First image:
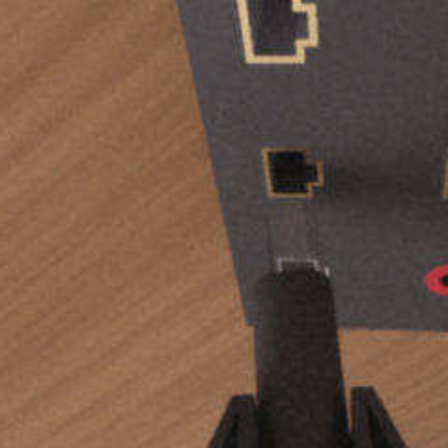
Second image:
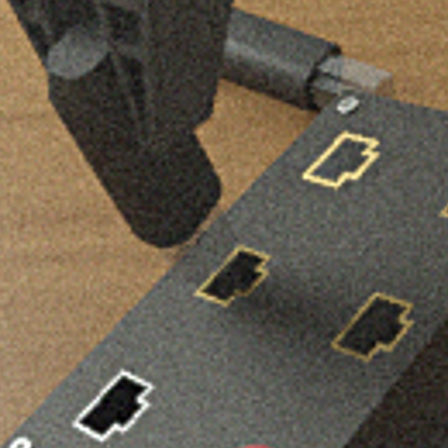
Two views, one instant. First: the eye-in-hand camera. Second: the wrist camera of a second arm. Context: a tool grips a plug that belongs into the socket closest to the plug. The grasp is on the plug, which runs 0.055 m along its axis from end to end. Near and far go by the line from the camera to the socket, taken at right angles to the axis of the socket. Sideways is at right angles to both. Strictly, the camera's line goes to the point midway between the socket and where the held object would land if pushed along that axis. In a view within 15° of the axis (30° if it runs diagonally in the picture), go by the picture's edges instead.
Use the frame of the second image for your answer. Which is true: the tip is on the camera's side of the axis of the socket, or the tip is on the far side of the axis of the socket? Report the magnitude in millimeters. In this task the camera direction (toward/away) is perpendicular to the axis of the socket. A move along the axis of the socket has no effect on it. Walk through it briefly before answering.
The second image: tip at [207, 258], socket at [233, 275]
The first image: tip at [286, 216], socket at [287, 173]
Let g be the gap along the axis, d the offset away from the second image's camera, and s the offset to the right in the second image
s ≈ -2.8 mm
In the second image it looks 4.8 mm out along the axis: 0.78 g + 0.63 d = 4.8
In the first image it looks 0.5 mm across the axis (right is positive): -0.93 d + 0.37 s = 0.5
Solving: g = 7.5 mm, d = -1.7 mm
Final answer: Camera's side, 1.7 mm
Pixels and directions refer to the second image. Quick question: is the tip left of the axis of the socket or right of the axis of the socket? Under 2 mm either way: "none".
Left
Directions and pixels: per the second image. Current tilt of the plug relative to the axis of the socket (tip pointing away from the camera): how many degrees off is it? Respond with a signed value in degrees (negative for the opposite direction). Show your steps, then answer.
If it were straight, the plug would be seen about 52° from end-on
It's seen about 41° from end-on
Its rear end leans 52 - 41 = 11° towards the camera, so its tip points away from the camera
Final answer: 11
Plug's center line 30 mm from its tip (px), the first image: [300, 379]
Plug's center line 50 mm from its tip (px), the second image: [97, 69]
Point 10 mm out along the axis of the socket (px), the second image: [213, 236]
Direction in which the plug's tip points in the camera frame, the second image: [0.20, 0.65, 0.74]
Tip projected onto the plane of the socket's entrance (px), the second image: [222, 287]
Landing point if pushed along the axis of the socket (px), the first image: [289, 184]
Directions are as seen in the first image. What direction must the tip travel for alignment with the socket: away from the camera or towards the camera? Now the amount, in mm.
Towards, 3.2 mm
